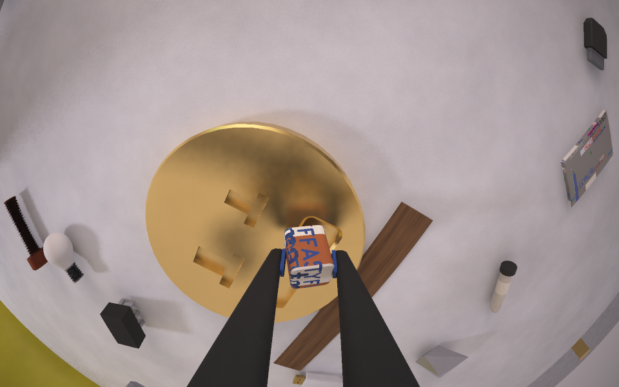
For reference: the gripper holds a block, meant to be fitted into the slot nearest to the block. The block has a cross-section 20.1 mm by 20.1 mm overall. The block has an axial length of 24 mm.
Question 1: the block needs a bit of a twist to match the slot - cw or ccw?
cw
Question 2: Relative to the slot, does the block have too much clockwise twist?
No.
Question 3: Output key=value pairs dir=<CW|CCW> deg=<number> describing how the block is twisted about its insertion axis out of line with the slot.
dir=CCW deg=28
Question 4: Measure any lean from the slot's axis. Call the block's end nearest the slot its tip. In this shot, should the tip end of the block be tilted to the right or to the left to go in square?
It should be tilted to the right.
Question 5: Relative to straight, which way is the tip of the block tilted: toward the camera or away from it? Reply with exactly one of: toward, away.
toward
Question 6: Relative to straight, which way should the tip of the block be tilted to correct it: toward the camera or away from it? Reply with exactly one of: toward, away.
away
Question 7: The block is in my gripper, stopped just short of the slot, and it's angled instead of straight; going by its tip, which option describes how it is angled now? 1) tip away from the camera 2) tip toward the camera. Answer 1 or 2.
2
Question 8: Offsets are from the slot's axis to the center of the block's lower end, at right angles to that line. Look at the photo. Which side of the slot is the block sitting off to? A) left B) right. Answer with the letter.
A
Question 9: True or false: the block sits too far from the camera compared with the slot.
False
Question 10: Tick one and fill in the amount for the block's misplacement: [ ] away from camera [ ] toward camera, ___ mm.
Toward camera, 5.8 mm
